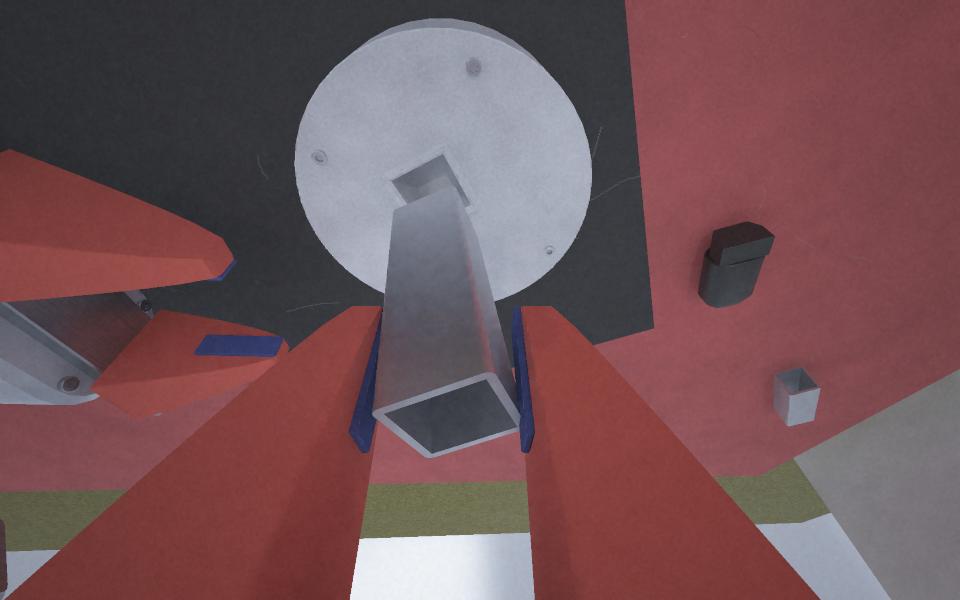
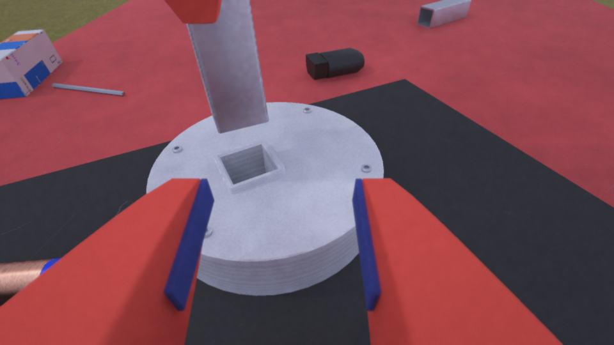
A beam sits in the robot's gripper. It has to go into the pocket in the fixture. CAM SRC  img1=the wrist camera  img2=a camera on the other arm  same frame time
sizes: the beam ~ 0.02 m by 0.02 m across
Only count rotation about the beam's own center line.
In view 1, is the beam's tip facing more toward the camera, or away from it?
Away
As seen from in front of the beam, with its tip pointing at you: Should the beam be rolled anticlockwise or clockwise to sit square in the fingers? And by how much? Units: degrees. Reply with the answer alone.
Anticlockwise, 20°
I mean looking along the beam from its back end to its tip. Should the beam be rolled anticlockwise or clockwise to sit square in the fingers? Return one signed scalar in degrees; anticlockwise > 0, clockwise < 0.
-20
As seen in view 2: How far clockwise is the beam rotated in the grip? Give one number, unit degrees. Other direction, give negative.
-20
